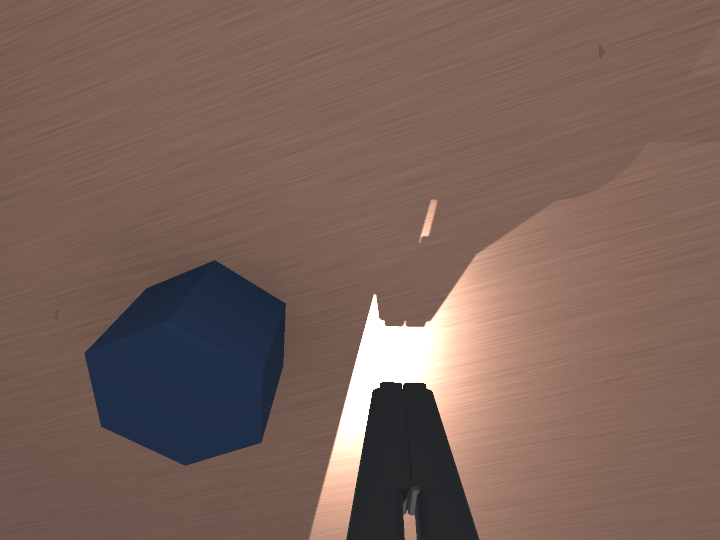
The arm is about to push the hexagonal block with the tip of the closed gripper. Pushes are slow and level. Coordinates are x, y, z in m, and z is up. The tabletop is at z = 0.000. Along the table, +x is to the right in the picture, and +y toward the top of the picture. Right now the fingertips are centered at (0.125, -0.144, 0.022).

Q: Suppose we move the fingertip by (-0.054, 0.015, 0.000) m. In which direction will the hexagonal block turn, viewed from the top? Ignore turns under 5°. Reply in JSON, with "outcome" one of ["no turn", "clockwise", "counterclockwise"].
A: {"outcome": "counterclockwise"}

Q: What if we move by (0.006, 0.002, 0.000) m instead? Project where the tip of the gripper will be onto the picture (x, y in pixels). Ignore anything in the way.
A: (421, 392)
